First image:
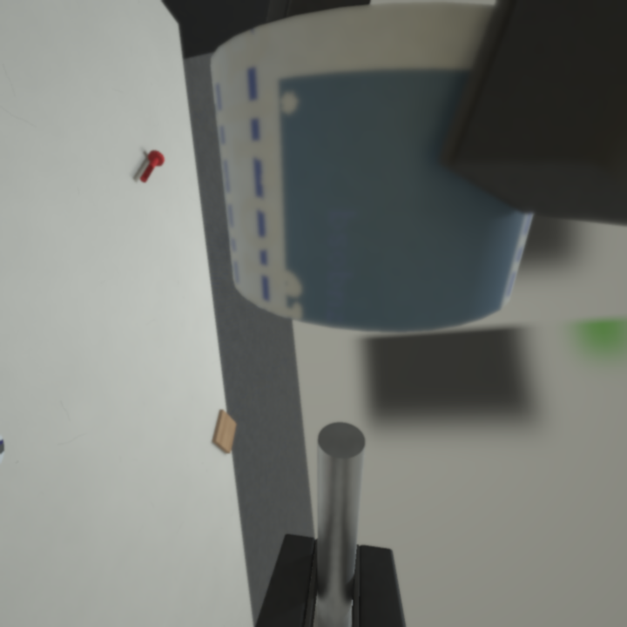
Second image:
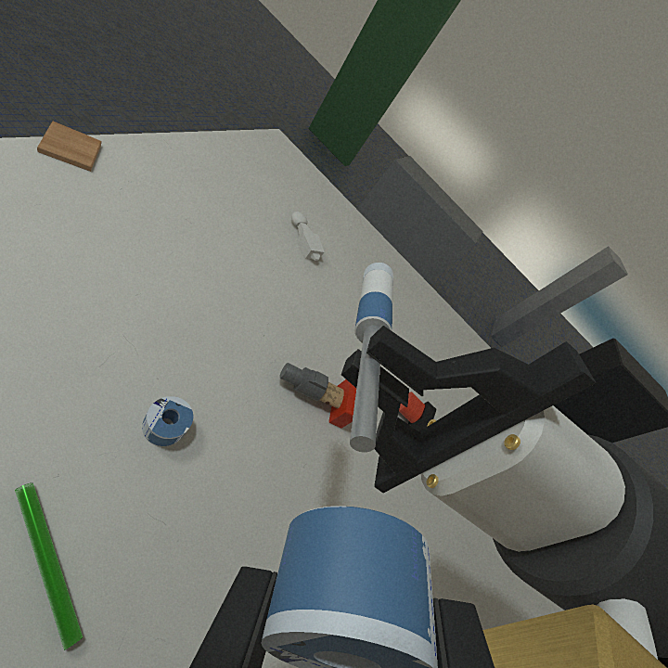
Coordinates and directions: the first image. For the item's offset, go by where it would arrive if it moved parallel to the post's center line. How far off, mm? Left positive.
-2 mm

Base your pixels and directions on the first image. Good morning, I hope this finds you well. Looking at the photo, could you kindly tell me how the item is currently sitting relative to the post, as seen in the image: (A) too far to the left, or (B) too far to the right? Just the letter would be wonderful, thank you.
B
